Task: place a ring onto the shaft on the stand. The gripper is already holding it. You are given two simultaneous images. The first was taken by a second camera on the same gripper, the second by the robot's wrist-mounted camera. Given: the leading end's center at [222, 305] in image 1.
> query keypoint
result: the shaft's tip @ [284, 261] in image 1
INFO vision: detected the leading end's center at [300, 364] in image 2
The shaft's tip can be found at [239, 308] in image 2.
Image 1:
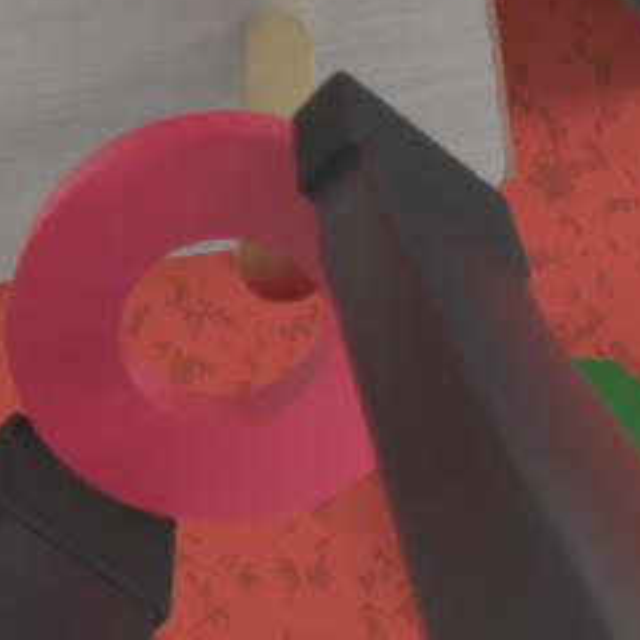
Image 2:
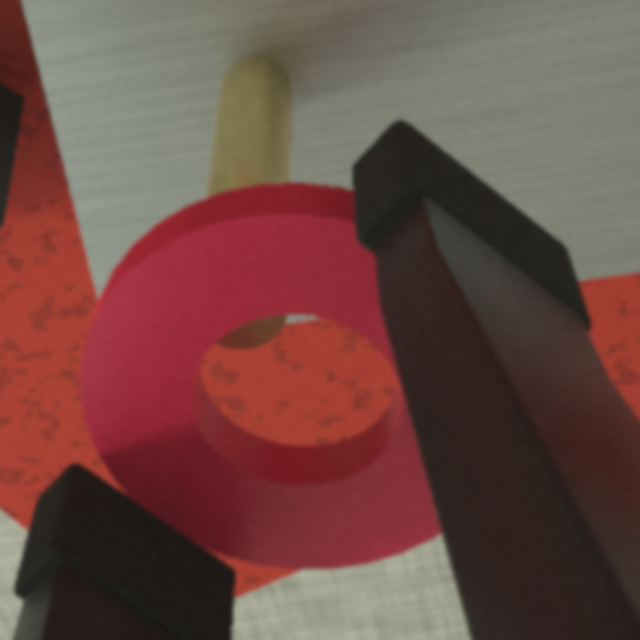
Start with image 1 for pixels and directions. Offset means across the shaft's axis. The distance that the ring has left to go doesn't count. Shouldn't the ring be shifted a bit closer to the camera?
No
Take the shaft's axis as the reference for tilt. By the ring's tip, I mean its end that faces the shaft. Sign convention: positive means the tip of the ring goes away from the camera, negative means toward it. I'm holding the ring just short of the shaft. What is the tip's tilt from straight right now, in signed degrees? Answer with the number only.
3.7
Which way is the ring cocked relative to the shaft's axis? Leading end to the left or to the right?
Left
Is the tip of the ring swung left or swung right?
It's swung left.
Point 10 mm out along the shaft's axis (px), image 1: [286, 312]
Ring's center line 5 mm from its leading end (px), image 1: [224, 329]
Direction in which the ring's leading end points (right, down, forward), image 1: [-0.01, -0.30, 0.95]
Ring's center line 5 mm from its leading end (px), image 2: [297, 395]
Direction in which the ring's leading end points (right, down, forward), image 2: [0.09, -0.42, 0.90]
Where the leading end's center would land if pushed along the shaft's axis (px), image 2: [300, 314]
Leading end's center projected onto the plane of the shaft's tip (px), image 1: [224, 255]
